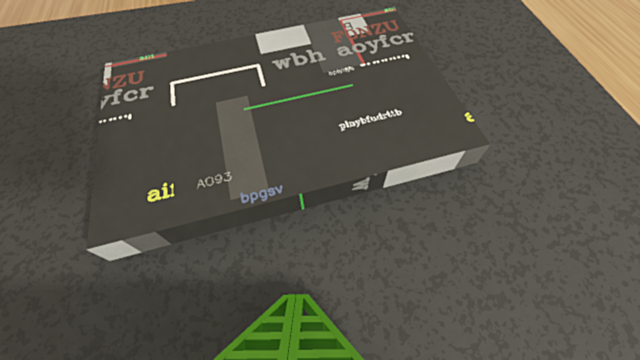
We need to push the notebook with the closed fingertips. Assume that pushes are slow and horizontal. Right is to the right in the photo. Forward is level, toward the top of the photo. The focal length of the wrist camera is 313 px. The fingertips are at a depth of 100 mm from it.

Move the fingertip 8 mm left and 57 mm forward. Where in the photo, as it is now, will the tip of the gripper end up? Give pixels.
(281, 152)

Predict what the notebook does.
It slides along with almost no turn.
